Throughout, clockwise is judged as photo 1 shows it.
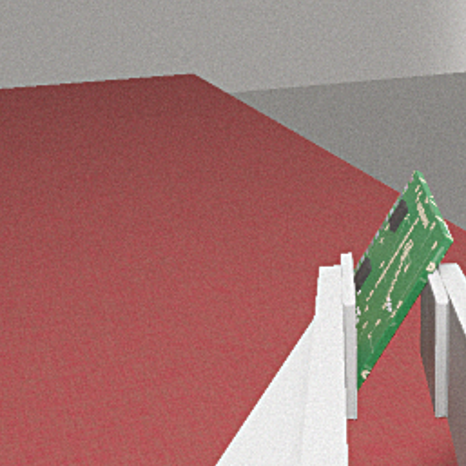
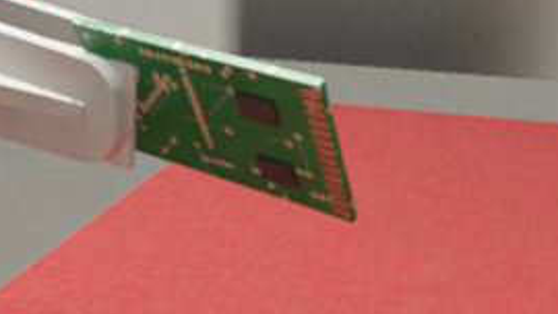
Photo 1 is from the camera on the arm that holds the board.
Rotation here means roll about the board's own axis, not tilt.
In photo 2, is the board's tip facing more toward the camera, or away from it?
Toward
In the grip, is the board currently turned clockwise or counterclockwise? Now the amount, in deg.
31.4° clockwise
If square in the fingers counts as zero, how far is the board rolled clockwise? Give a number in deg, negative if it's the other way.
31.4
